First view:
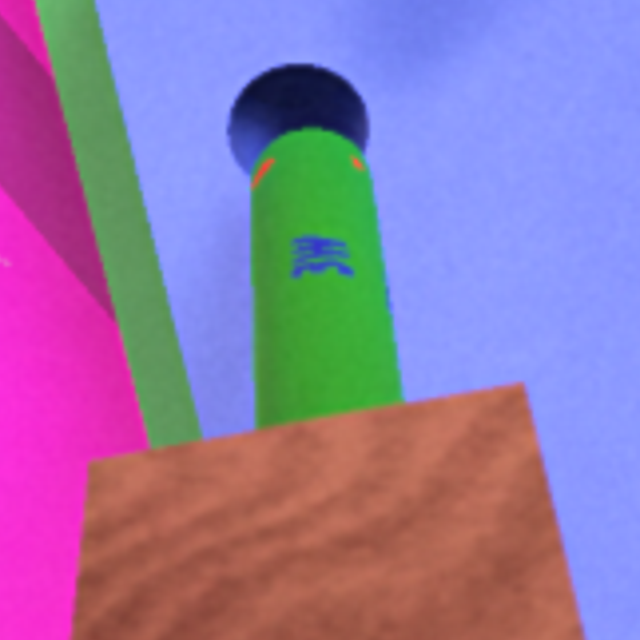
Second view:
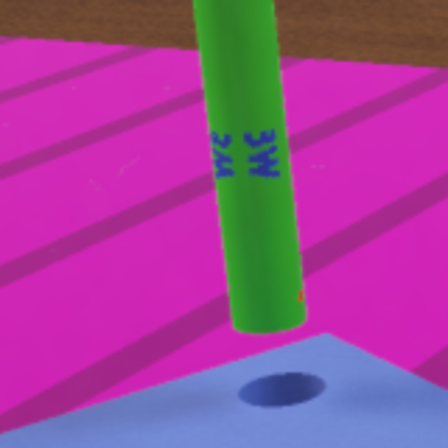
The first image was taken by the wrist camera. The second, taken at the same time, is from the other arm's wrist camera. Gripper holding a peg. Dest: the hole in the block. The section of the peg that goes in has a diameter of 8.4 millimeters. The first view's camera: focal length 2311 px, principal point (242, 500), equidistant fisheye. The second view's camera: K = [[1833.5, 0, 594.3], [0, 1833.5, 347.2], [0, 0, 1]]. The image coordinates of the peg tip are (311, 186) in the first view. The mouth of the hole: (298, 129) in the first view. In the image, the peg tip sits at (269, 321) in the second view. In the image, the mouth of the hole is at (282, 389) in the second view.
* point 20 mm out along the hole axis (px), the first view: (309, 245)
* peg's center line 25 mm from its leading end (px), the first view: (325, 352)
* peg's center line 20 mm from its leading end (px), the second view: (250, 150)
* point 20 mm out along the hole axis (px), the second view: (263, 224)
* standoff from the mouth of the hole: 9 mm
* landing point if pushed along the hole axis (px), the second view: (278, 392)
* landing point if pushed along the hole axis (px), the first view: (306, 138)
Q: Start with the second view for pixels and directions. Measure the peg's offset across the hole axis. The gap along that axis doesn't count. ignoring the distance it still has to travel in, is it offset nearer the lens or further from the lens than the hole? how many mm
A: nearer the lens, 1 mm
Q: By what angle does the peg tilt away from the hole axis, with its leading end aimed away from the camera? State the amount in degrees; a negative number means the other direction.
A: -1
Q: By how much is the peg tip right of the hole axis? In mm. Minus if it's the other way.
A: -1
